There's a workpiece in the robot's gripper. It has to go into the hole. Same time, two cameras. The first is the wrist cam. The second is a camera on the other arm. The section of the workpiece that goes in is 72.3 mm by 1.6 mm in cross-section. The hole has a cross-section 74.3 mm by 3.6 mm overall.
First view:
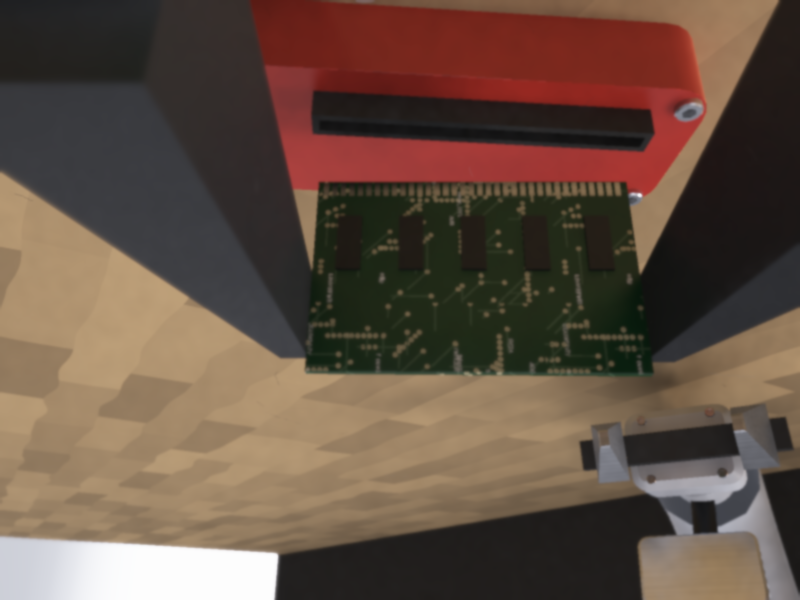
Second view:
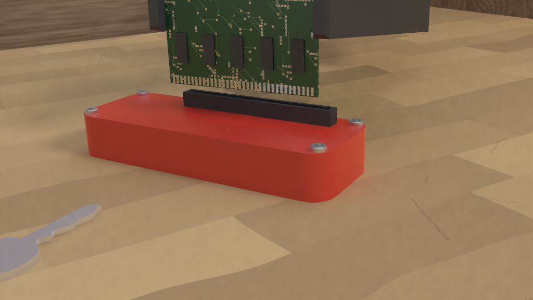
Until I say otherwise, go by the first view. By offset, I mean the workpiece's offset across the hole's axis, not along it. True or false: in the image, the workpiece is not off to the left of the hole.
False

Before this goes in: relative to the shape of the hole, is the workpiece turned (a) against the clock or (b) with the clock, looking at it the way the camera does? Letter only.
a

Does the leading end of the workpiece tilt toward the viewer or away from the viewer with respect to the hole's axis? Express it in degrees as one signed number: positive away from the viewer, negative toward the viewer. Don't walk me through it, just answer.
-1

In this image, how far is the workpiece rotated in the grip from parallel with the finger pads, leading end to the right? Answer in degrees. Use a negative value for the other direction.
0

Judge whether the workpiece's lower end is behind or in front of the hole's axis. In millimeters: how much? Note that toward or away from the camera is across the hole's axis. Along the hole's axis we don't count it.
Behind, 10 mm

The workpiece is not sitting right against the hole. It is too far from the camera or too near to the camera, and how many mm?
Too far from the camera, by 10 mm.
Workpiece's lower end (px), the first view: (471, 183)
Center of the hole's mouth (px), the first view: (482, 134)
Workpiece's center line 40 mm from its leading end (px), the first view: (476, 341)
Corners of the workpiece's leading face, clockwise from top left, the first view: (325, 181), (620, 181), (618, 185), (325, 184)
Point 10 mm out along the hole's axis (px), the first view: (484, 170)
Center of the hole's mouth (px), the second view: (255, 99)
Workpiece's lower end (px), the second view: (241, 89)
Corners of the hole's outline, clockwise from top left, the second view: (187, 91), (191, 89), (332, 107), (328, 109)
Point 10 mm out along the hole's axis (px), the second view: (254, 77)
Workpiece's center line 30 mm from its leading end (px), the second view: (237, 20)
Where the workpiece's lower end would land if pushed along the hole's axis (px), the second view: (241, 104)
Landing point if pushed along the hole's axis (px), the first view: (470, 160)
